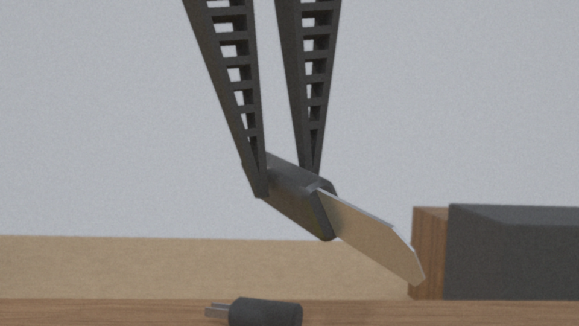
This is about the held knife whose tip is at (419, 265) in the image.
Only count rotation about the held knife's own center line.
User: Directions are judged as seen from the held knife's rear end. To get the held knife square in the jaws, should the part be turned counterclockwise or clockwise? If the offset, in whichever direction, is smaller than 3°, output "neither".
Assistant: Counterclockwise
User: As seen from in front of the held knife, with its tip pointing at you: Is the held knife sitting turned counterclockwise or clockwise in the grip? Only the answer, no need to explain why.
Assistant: Counterclockwise
